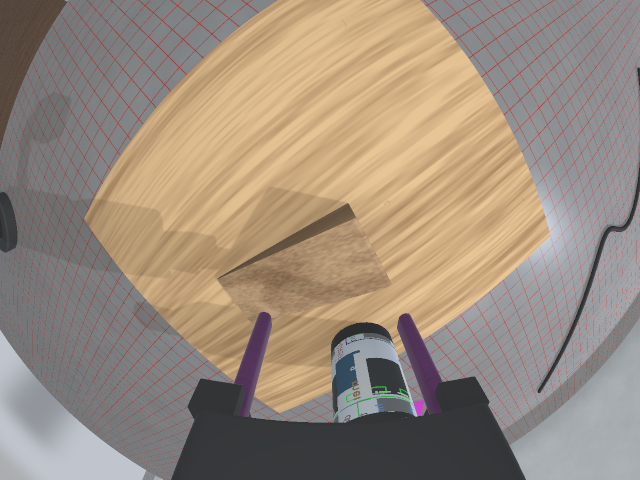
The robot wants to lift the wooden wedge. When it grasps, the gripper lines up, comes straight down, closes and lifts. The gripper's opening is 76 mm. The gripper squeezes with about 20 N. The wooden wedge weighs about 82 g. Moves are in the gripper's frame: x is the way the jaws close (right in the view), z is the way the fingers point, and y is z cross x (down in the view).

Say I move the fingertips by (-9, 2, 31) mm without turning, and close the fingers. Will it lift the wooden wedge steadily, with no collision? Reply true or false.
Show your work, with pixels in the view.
Open fingertips: (267, 296) and (374, 299)
Their height above the table: 23 mm
Way in: clear.
The fingers overlap it by 10 mm from their tips.
They meet a corner or a slope.
That's too steep for friction to hold.
Answer: false

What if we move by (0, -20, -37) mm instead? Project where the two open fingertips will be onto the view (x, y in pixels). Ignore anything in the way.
(254, 333) and (423, 334)

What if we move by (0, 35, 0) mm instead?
(275, 362) and (388, 362)

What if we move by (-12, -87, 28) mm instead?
(255, 167) and (383, 170)

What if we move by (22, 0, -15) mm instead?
(308, 339) and (439, 335)

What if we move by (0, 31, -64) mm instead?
(258, 441) and (412, 439)

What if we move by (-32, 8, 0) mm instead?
(224, 327) and (345, 333)

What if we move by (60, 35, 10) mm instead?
(364, 354) and (459, 346)

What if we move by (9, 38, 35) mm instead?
(294, 335) and (389, 335)
